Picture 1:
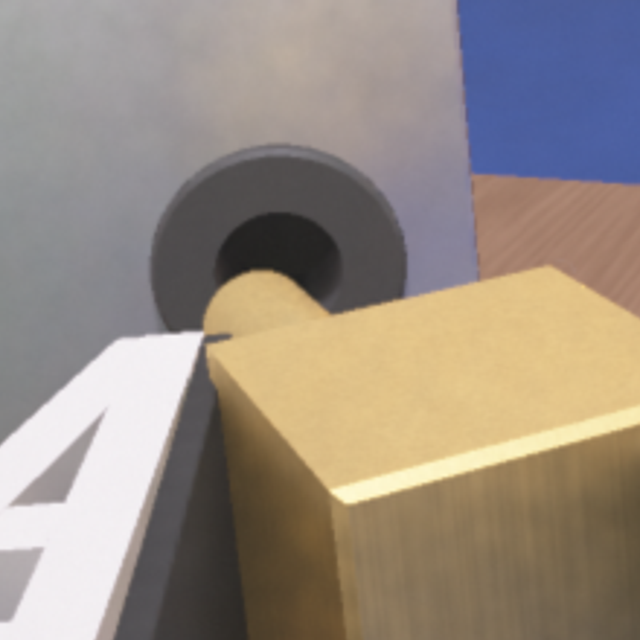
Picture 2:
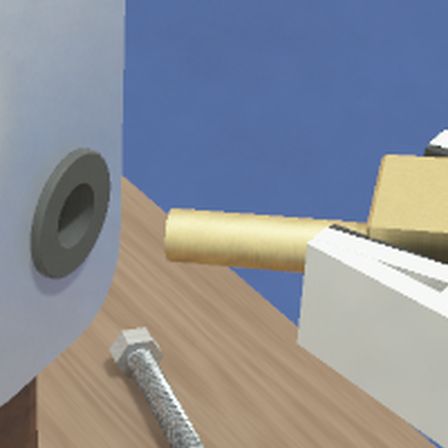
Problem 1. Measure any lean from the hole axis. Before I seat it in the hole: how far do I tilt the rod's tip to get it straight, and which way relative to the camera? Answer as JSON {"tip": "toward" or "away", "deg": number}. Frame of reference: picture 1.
{"tip": "toward", "deg": 6}

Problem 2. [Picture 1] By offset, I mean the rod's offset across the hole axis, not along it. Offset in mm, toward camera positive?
2 mm

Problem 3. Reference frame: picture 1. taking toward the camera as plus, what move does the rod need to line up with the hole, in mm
-2 mm

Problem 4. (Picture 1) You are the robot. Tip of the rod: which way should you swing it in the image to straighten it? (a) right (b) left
a

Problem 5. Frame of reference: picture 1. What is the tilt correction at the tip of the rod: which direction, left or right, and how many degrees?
Right, 18°

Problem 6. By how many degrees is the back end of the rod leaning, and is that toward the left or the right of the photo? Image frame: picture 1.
18°, toward the right.

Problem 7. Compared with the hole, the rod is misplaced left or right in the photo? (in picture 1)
Left

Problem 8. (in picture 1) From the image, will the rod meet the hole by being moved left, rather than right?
No
